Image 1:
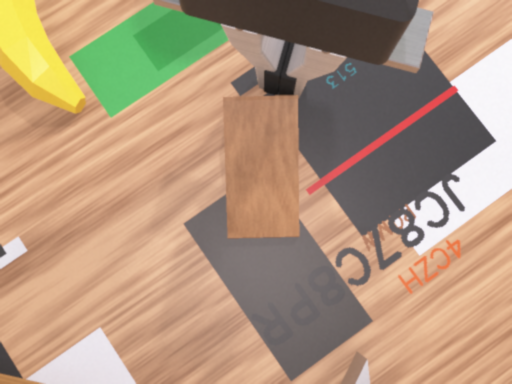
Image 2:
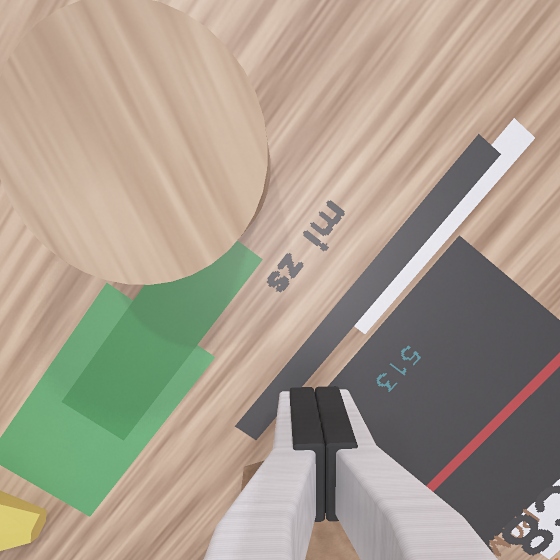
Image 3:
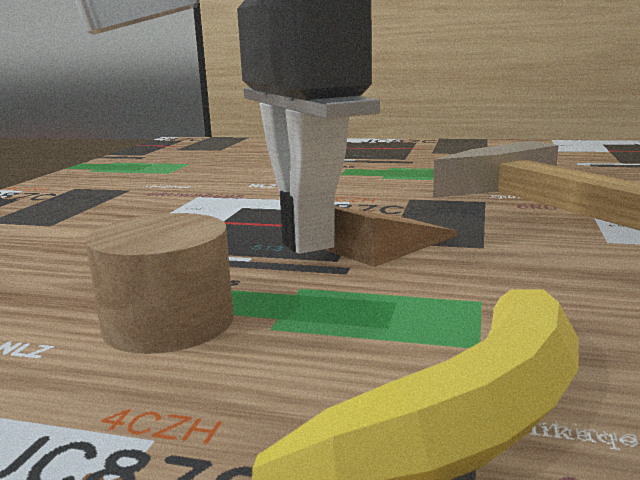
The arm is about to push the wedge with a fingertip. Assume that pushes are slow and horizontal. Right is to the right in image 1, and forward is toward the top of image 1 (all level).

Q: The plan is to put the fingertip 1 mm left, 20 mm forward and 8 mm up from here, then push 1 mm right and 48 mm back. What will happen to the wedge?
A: It slides, and turns clockwise by about 20° (seen from above).
